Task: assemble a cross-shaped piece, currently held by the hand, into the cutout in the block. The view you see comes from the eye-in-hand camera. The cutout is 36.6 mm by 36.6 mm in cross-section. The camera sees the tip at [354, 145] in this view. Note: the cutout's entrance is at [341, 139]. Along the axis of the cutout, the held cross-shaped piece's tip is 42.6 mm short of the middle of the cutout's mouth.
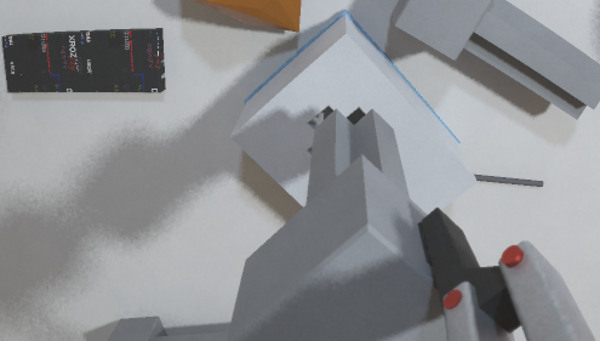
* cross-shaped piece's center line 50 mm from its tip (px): [357, 199]
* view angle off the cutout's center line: 22.4°
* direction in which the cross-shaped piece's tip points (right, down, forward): [-0.03, -0.43, 0.90]
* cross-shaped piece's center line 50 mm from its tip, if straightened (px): [357, 199]
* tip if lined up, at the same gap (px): [342, 175]
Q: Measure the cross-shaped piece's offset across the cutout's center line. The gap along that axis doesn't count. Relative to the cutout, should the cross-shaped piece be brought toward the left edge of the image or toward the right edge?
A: It should be brought toward the left edge.
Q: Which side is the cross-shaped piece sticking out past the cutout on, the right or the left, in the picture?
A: right
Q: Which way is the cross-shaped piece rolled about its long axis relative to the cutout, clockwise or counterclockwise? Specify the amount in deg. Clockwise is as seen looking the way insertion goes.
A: counterclockwise, 3.3°
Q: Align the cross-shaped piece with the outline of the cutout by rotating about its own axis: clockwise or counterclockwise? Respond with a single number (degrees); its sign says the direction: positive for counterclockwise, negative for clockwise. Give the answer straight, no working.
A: -3.3
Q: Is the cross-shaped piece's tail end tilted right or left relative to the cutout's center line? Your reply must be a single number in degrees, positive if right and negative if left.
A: -0.2
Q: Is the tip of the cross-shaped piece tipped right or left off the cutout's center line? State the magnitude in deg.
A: right, 0.2°
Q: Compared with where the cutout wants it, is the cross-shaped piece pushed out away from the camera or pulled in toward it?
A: Pulled in
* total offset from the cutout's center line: 15.7 mm
